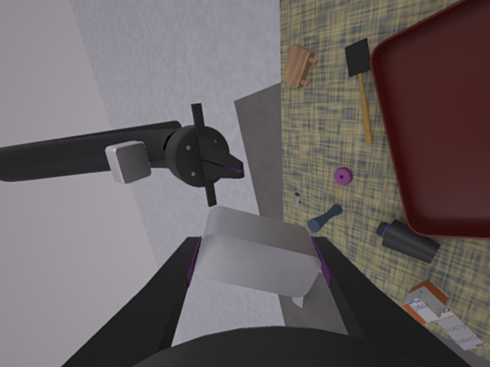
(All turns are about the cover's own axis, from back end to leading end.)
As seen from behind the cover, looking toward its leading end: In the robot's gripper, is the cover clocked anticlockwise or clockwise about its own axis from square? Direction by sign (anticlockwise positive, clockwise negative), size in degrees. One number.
-16.5
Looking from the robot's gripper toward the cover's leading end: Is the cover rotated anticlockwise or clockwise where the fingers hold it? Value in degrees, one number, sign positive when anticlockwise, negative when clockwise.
-16.5
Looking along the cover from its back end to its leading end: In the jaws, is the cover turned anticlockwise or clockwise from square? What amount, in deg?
16.5° clockwise
